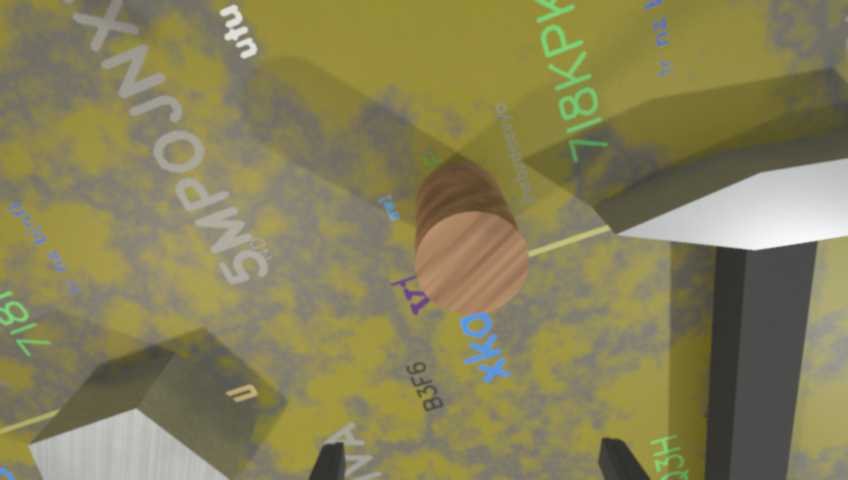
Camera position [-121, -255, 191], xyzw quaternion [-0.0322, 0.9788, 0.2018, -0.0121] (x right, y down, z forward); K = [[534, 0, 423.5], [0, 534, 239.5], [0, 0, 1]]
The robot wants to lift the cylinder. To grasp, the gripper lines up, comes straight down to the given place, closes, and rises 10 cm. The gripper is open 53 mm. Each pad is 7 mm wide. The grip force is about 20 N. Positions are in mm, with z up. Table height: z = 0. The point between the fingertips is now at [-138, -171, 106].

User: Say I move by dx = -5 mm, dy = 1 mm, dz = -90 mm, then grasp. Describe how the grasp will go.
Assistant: It slips out as the fingers close.

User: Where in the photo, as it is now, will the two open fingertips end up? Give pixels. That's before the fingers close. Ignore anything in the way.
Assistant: [388, 267] and [534, 265]

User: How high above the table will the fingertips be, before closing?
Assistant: 17 mm
